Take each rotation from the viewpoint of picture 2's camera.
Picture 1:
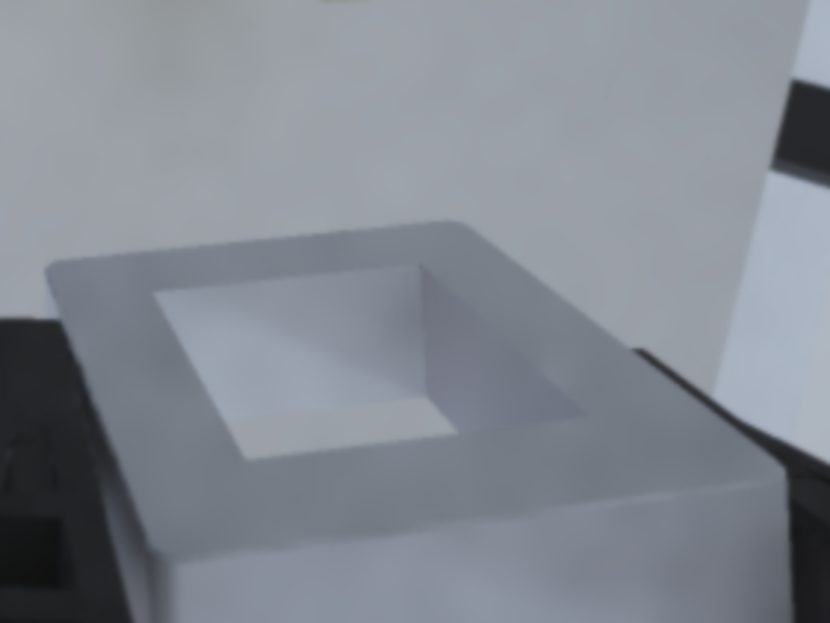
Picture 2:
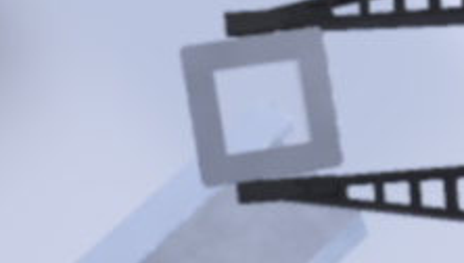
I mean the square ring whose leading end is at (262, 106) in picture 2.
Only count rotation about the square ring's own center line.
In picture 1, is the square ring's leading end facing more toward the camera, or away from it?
toward
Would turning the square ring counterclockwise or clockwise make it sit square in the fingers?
clockwise
